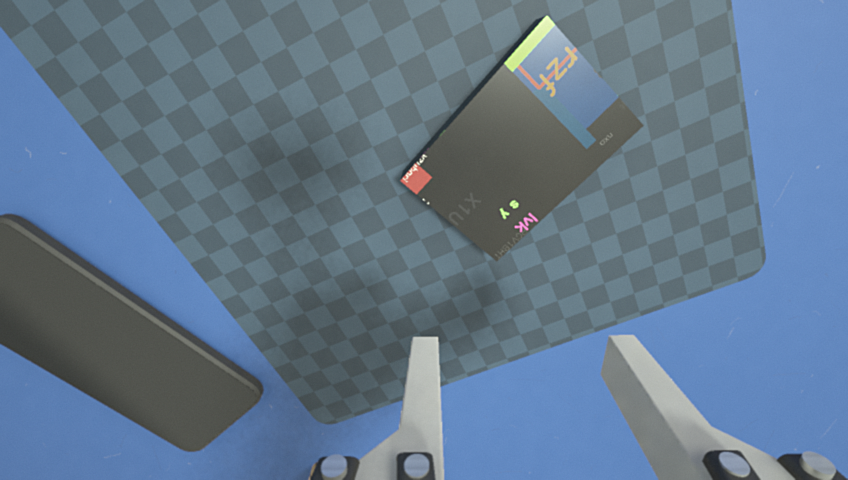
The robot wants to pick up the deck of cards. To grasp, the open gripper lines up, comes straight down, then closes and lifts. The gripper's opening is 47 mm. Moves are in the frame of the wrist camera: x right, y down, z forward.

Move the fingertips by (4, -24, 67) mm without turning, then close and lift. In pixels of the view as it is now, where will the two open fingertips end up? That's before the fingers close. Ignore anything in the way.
(441, 260) and (545, 259)

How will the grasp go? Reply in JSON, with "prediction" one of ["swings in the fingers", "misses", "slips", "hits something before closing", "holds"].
{"prediction": "misses"}

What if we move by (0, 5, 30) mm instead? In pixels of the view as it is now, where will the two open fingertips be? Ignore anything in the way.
(435, 347) and (567, 346)

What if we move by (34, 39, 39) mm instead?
(524, 429) and (649, 429)
